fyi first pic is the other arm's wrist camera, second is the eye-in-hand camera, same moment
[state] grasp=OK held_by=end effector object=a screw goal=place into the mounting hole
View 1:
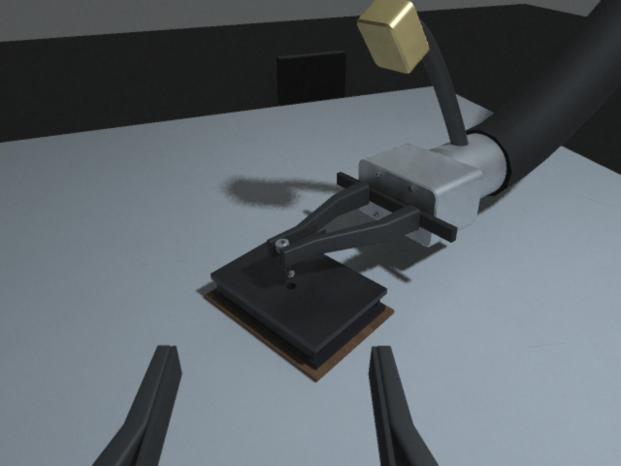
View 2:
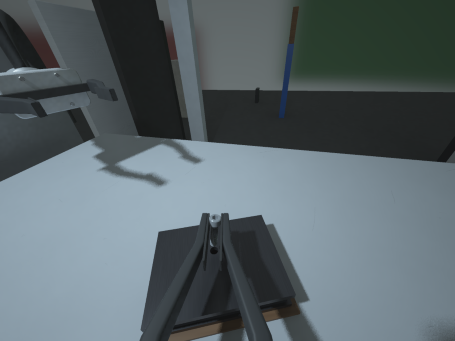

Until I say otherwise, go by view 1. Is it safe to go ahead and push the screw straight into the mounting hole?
No. Tilt the screw's top 11° right, pivoting on its tip. Then slide it straight in.

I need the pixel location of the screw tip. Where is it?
(290, 274)

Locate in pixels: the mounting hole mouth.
(291, 286)

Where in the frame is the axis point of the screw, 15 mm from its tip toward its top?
(285, 257)

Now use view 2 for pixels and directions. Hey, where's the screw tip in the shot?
(213, 243)

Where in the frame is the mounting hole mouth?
(214, 250)

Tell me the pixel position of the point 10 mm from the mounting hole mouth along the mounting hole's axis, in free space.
(213, 243)

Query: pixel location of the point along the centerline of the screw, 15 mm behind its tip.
(214, 230)

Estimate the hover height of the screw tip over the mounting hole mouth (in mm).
10.0

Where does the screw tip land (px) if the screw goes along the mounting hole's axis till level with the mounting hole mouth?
(214, 250)

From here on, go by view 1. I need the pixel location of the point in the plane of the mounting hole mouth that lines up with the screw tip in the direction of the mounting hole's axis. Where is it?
(290, 285)

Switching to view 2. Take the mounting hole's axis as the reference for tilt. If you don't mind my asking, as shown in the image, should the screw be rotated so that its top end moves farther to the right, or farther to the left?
Its top end should move 9° farther to the left.
